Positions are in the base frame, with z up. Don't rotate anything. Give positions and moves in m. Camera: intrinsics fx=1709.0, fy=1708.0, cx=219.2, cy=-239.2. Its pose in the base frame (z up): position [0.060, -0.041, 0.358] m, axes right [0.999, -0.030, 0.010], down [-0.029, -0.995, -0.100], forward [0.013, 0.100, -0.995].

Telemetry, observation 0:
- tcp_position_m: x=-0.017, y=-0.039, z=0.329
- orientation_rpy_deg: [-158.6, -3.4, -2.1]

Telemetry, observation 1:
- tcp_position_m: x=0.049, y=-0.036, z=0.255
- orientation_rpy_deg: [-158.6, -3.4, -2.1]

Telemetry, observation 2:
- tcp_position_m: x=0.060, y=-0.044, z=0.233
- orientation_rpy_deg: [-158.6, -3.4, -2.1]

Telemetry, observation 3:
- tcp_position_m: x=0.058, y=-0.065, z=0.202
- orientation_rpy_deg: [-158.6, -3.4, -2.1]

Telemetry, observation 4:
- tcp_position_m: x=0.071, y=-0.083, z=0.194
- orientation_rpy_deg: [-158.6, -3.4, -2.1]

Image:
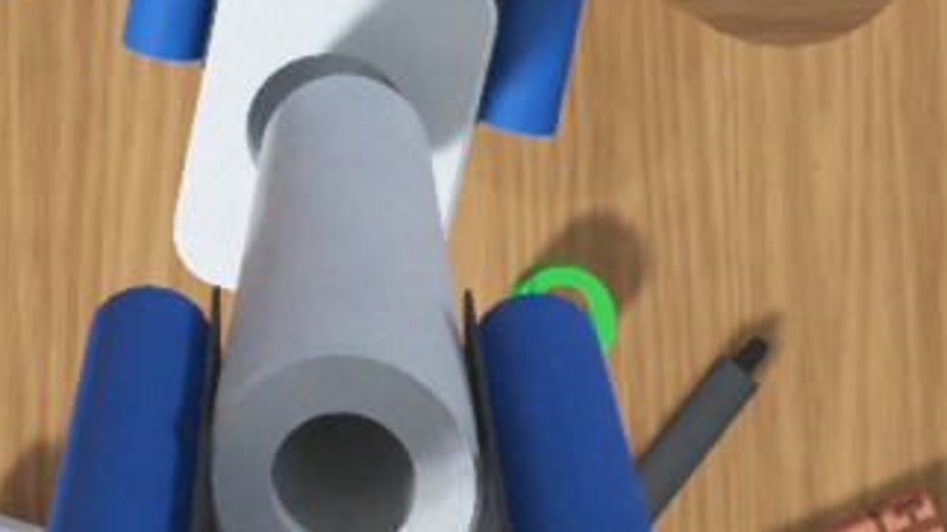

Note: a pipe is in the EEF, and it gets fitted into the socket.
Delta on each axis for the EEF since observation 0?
x=0.088, y=-0.044, z=-0.135

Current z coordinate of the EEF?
0.194 m
